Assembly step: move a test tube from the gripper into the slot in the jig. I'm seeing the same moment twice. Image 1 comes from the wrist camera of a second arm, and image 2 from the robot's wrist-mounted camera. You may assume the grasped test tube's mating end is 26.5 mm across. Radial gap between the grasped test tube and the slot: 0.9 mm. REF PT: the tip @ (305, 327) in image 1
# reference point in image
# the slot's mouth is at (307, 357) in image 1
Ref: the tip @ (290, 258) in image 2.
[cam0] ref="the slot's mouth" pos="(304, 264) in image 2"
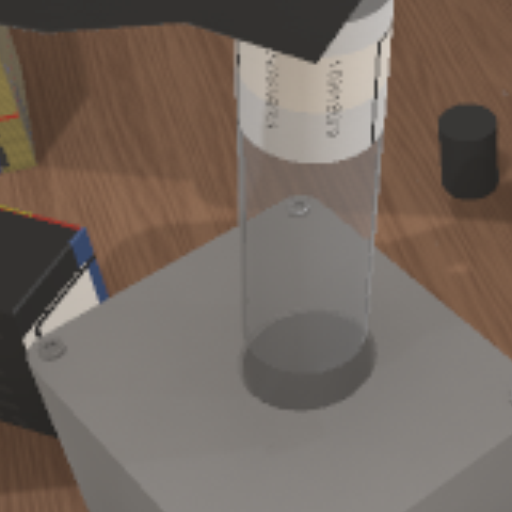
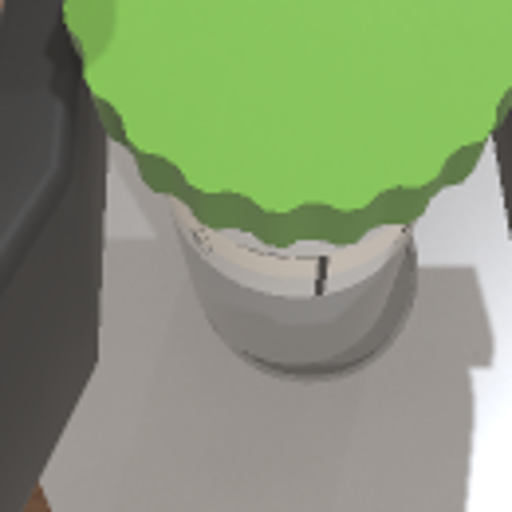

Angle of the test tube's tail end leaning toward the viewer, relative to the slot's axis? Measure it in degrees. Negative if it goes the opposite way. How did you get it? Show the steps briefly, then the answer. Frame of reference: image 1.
Tip at (305, 327)
50 mm back along its center line: (309, 157)
If it were straight, that would be at (272, 150)
The difference has a component of 10.8 px toward the viewer
At about 3.47 px/mm, that's 10.8 / 3.47 = 3.1 mm
Its tail end leans asin(3.1 / 50) = 4° that way, so its tip points away from the viewer
Final answer: 4
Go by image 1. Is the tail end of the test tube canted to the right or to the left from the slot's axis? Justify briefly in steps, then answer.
Tip at (305, 327)
50 mm back along its center line: (309, 157)
If it were straight, that would be at (272, 150)
The difference has a component of 35.3 px to the right
At about 5.39 px/mm, that's 35.3 / 5.39 = 6.5 mm
Its tail end leans asin(6.5 / 50) = 7° that way, so its tip points to the left
Final answer: right
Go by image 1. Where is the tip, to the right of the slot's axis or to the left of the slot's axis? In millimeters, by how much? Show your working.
Tip at (305, 327), slot at (307, 357)
Gap along the axis ≈ 8.0 mm
Pushed straight in, it lands at (309, 352)
Its miss has a component of 2.7 px to the right
Scale that way ≈ 4.66 px/mm
Offset = 2.7 / 4.66 = 0.6 mm
Final answer: 0.6 mm right
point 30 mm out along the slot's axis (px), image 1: (289, 260)
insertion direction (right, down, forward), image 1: [-0.02, 0.67, 0.74]
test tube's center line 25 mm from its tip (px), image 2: (291, 223)
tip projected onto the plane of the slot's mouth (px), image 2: (294, 259)
